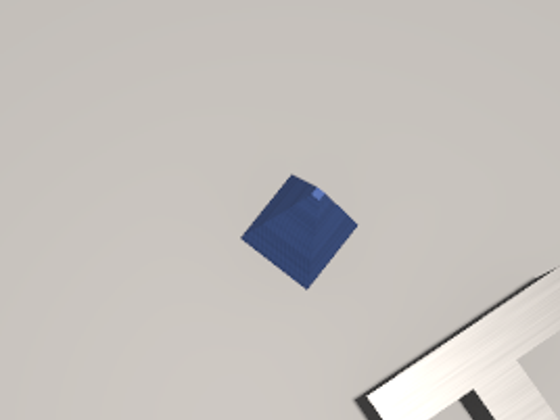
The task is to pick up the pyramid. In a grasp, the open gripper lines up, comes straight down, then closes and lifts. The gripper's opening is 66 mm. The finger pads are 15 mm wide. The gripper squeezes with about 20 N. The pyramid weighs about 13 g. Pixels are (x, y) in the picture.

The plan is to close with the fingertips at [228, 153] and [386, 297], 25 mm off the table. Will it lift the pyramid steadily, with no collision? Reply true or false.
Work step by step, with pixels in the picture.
Way in: clear.
The fingers overlap it by 24 mm from their tips.
Width at the pads: 14 mm
Once gripped, the pads press on it about 15° from head-on.
Weight: about 13 g
Center of mass: [304, 222], 2 mm horizontally from the middle of where it's gripped
The pads can hold that.
Answer: true
